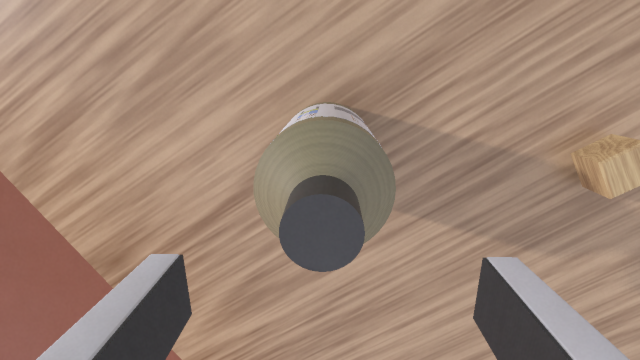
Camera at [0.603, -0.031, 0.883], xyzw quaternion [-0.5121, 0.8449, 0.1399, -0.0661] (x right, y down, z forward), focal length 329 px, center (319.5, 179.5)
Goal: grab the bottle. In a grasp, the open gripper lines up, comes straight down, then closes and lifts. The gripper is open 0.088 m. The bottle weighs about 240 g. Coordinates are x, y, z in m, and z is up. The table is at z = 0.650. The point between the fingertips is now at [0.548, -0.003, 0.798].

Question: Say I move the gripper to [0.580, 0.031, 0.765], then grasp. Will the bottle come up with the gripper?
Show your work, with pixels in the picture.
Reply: Open fingertips: [106, 206] and [328, 207]
Their height above the table: 0.115 m
Way in: a finger hits the bottle at [330, 202].
Answer: No
